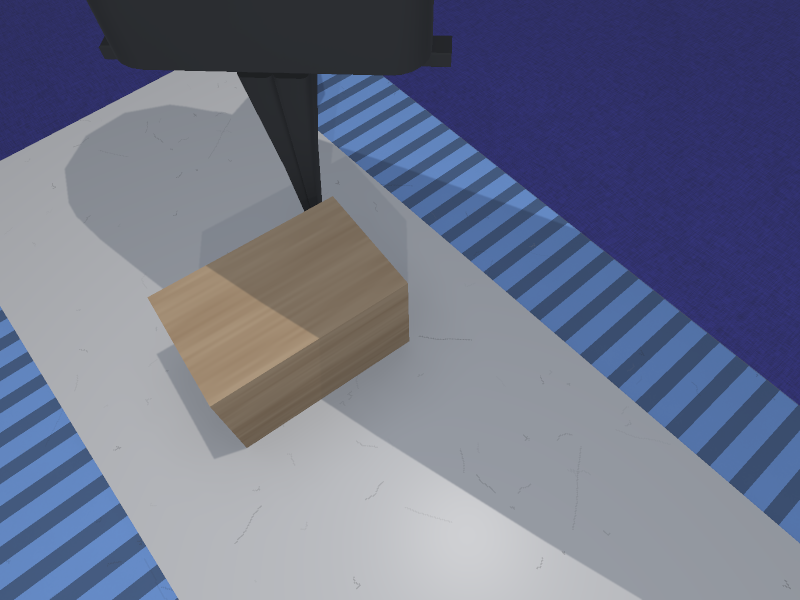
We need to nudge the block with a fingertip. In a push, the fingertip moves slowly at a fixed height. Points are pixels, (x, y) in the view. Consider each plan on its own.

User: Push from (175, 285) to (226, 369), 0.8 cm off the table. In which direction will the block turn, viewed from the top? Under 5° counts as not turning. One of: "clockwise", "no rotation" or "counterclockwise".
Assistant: counterclockwise

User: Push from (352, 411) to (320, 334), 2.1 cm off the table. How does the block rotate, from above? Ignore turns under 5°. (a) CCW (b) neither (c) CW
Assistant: a

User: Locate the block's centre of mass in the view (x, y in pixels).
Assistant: (290, 321)

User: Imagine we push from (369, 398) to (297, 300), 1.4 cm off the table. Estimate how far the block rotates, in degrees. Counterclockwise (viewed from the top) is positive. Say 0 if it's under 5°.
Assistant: 39

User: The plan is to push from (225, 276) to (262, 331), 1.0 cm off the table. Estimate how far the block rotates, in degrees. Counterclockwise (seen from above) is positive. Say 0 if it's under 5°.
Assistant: 16

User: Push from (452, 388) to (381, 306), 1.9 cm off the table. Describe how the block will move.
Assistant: It slides, and turns counterclockwise by about 15° (seen from above).
